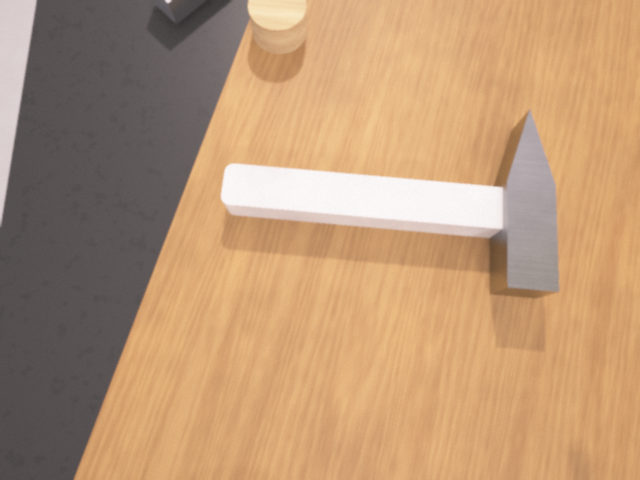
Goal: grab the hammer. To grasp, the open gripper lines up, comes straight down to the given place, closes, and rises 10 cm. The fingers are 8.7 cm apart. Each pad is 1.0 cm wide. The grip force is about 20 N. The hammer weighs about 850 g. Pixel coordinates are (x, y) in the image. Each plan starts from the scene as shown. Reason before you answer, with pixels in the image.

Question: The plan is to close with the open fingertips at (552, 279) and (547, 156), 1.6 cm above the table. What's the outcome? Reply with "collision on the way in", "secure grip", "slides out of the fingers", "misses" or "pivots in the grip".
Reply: Way in: a finger hits the hammer at (556, 276).
Answer: collision on the way in

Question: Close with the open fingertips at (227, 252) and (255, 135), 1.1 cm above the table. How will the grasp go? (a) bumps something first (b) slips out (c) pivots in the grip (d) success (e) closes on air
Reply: Way in: clear.
The fingers overlap it by 1.3 cm from their tips.
Width at the pads: 2.9 cm
Once gripped, the pads press on it head-on.
Weight: about 850 g
Center of mass: (507, 218), 18.1 cm horizontally from the middle of where it's gripped
That's more twist than the pads can resist.
Answer: c
